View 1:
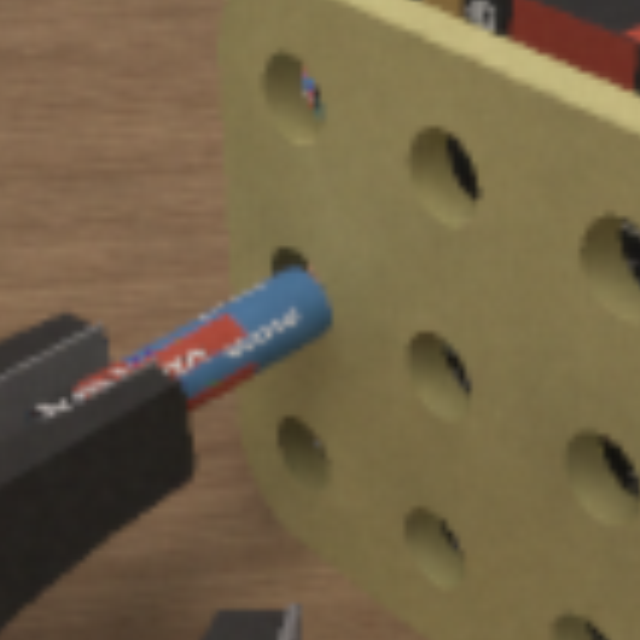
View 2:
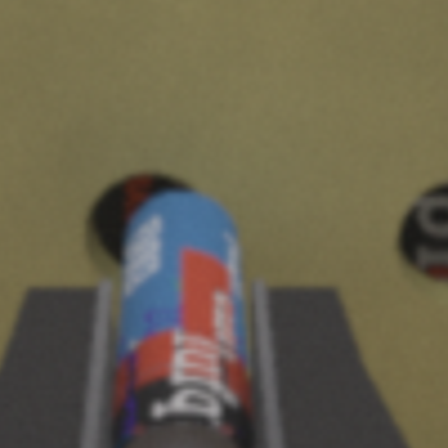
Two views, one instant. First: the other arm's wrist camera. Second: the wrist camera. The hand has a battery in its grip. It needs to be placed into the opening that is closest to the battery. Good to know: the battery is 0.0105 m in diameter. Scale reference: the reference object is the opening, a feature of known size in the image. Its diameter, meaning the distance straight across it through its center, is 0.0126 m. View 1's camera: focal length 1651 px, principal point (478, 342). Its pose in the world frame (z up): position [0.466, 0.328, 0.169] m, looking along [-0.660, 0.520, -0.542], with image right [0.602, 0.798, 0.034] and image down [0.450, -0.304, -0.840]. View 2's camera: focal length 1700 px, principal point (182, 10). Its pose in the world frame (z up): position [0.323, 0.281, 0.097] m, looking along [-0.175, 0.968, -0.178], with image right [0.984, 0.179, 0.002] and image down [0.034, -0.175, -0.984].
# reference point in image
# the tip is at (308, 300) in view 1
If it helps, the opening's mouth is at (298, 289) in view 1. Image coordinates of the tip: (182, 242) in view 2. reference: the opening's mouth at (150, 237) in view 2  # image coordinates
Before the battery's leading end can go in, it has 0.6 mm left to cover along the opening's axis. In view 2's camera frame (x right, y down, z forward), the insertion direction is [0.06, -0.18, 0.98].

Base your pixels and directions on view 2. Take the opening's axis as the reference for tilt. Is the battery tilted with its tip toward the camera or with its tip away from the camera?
It's tilted 3° with its tip toward the camera.
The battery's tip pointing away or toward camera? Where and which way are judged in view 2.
toward
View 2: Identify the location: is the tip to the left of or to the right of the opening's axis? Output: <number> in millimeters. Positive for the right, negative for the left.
3
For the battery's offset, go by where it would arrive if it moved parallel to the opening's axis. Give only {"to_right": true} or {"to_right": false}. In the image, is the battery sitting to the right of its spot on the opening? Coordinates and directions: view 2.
{"to_right": true}
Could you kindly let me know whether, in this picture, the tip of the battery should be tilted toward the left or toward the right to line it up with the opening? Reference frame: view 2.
The tip should be tilted toward the right.
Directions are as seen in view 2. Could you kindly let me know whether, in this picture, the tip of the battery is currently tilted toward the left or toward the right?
The tip is tilted toward the left.
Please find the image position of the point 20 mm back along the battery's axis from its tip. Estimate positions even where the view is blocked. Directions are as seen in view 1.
(197, 363)
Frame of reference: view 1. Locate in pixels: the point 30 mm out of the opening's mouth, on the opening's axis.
(118, 366)
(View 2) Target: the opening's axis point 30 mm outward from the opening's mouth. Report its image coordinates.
(120, 357)
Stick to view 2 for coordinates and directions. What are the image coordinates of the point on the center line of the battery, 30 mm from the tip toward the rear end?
(182, 391)
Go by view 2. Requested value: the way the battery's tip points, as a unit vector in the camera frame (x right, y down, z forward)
[0.00, -0.25, 0.97]
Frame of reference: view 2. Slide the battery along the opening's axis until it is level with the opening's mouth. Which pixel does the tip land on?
(182, 241)
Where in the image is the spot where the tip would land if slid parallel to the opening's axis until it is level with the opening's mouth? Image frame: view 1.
(311, 299)
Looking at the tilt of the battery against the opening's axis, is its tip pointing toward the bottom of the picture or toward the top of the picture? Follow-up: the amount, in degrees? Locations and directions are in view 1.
up, 5°
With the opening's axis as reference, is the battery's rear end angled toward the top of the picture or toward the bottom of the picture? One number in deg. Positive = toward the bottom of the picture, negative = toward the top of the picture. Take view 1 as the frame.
5
